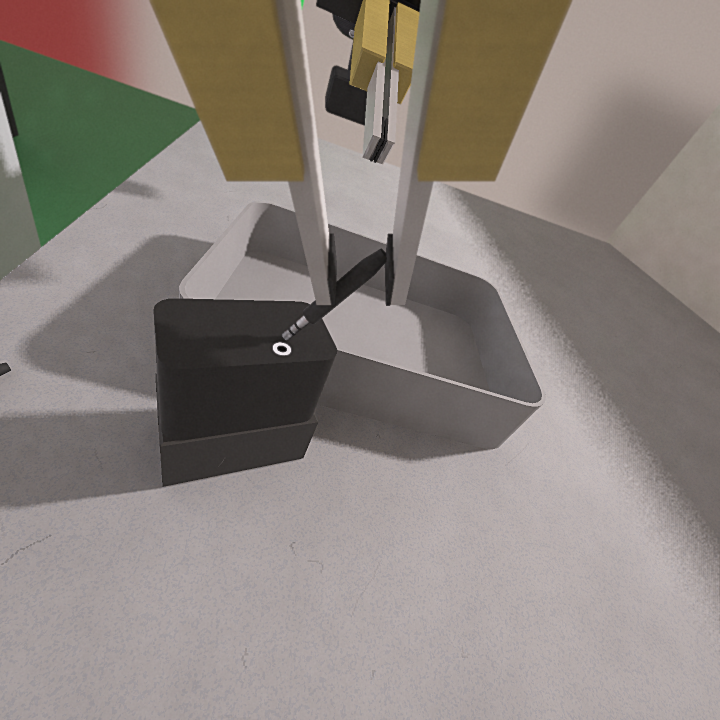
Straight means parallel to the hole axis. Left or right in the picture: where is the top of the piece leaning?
Right
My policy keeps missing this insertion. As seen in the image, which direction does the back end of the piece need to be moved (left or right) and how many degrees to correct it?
Left, 29 degrees
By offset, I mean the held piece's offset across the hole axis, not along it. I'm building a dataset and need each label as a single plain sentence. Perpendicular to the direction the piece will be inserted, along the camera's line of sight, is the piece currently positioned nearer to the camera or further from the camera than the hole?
It is positioned further from the camera.
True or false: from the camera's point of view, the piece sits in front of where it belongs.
False
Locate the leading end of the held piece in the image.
(284, 337)
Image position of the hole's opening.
(281, 348)
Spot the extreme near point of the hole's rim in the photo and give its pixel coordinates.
(281, 352)
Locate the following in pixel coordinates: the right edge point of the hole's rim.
(287, 350)
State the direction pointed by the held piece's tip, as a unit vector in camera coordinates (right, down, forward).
[-0.74, 0.52, 0.43]
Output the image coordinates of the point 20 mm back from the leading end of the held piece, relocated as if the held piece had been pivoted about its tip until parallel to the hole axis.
(295, 295)
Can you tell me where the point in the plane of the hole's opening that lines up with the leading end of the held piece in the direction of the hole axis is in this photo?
(284, 339)
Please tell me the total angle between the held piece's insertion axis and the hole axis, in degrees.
29°
